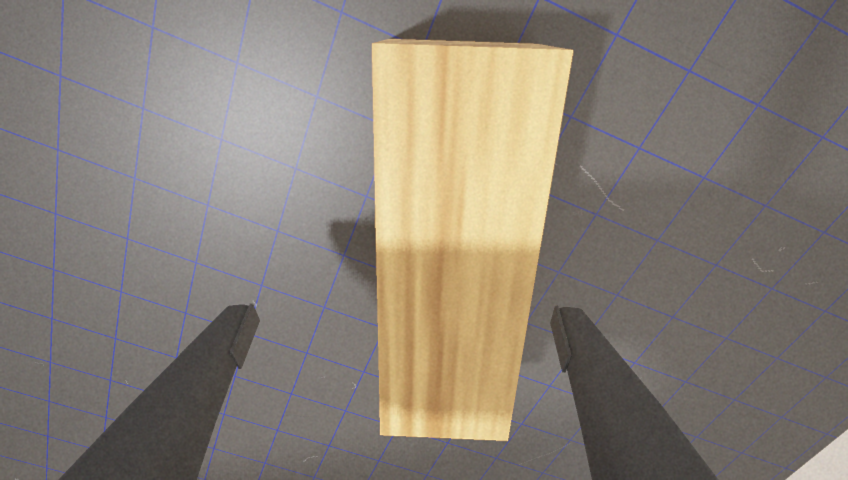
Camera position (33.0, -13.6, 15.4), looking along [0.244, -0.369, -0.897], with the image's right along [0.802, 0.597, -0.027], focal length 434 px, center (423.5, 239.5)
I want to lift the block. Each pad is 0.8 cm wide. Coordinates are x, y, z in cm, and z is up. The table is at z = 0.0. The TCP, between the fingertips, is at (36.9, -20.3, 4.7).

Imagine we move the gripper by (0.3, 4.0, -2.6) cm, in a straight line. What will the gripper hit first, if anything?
Nothing

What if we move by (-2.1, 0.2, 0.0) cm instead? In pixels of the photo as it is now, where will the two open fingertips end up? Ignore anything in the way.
(193, 270) and (501, 272)

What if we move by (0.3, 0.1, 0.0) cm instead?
(268, 314) and (562, 317)

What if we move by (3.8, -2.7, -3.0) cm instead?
(337, 356) and (555, 359)

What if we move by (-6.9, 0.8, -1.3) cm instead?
(70, 145) and (381, 144)
